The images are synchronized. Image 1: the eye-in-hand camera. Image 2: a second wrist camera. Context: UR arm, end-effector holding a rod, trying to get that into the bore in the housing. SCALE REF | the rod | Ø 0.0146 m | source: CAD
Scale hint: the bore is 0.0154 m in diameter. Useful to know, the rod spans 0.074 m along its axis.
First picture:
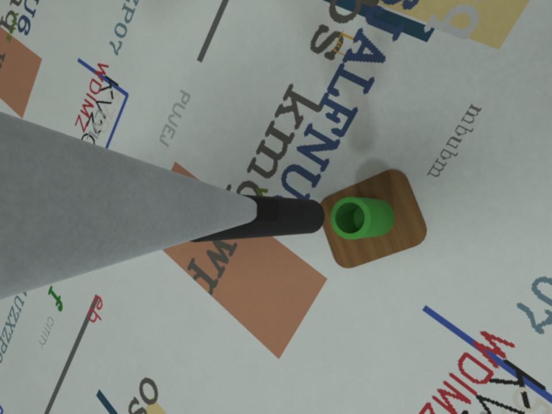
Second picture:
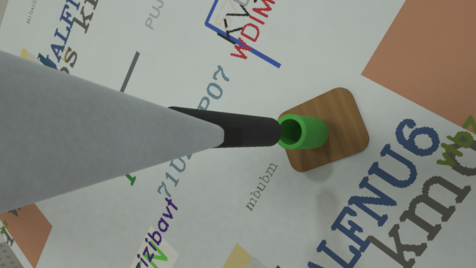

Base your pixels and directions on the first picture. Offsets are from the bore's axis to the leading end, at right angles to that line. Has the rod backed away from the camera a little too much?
Yes
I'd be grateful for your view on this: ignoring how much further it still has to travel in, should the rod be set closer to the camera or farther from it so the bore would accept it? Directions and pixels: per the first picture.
closer
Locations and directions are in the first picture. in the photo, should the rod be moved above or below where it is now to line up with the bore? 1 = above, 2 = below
2
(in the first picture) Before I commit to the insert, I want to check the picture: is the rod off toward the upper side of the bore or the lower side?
It's off toward the upper side in the picture.
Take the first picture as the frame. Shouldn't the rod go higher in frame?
No
